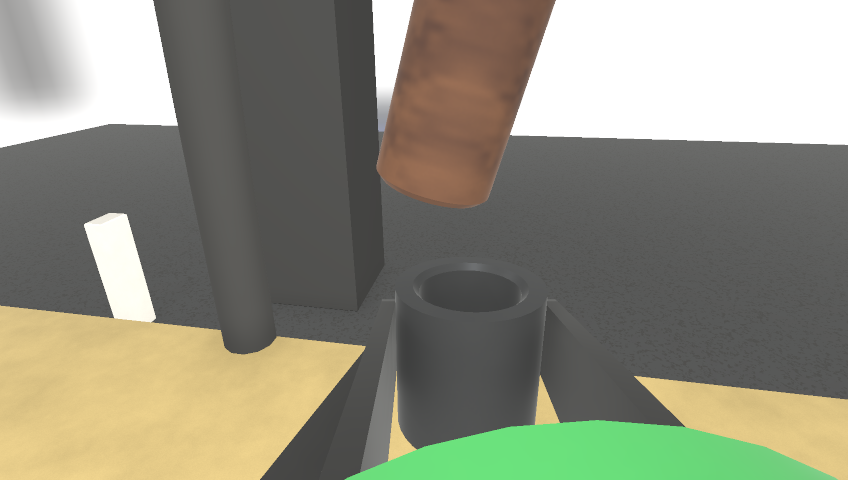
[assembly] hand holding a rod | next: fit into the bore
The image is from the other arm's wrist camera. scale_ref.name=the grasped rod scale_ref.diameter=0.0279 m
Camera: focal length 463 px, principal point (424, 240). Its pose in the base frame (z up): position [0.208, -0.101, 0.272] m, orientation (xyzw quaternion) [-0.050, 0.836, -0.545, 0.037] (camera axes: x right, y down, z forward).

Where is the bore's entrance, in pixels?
(470, 284)

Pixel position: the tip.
(431, 186)

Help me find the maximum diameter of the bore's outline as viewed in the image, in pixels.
102 px

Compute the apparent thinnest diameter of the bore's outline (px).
44 px

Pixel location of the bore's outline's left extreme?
(419, 283)

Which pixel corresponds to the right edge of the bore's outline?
(521, 286)

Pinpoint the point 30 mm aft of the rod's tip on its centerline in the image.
(467, 57)

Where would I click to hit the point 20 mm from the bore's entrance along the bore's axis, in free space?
(472, 218)

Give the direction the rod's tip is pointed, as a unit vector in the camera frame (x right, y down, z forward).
[-0.25, 0.88, 0.41]

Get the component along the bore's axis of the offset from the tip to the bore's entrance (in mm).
32.0 mm

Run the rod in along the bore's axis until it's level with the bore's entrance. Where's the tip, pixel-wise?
(430, 304)

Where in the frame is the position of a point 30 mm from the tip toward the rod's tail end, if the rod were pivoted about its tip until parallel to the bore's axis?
(432, 52)

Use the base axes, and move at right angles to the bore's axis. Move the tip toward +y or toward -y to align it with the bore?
-y

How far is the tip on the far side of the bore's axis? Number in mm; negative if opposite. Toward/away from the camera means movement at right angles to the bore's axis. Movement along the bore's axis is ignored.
-13.2

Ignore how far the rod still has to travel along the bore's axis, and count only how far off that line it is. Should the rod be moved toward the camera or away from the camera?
away from the camera

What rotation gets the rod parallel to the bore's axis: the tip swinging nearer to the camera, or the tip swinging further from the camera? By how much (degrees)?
Nearer, 4.5 deg

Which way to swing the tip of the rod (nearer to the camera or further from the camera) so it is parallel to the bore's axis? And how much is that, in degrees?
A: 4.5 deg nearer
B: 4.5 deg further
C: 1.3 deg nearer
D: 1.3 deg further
A

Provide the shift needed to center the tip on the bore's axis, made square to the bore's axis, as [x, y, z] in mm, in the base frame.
[-10.1, -13.8, -1.0]

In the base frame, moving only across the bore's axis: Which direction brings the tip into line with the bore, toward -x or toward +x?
-x

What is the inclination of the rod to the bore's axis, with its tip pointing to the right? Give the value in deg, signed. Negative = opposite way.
-15.1

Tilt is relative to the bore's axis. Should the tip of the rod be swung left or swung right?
It should be swung right.

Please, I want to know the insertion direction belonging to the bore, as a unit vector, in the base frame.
[0.00, 0.07, -1.00]

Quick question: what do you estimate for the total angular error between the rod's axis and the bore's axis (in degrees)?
15.7 deg
